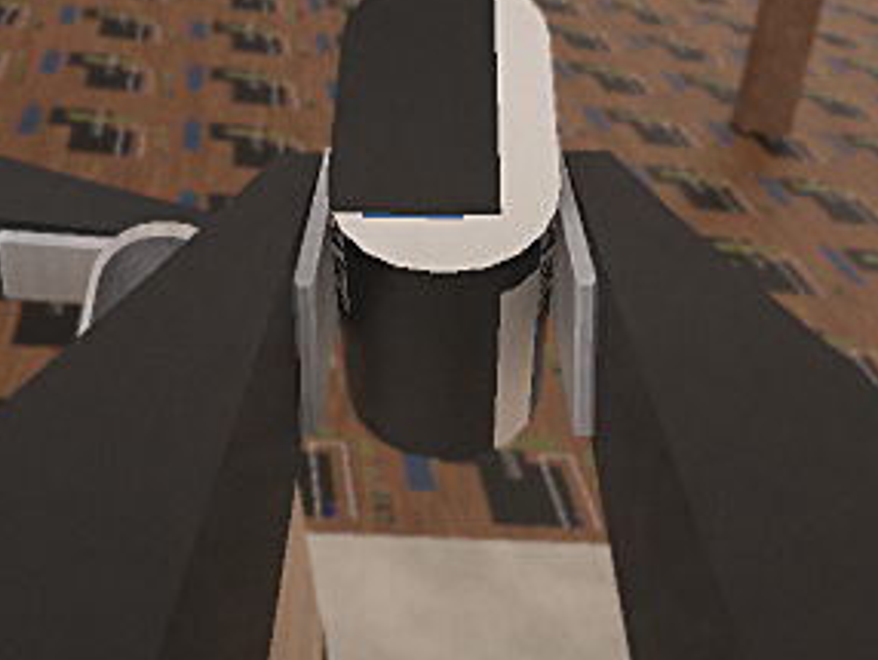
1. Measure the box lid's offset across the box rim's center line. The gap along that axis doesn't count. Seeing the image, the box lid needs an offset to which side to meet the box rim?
The left

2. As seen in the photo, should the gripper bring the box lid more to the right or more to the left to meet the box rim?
It should bring it more to the left.

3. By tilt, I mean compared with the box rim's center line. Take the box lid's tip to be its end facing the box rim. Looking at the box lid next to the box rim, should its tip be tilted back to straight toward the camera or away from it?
Its tip should be tilted back away from the camera.

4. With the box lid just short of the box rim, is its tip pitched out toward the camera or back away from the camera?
Out toward the camera

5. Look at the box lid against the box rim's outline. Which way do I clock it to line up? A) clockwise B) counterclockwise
B

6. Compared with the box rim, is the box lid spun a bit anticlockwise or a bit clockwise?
clockwise
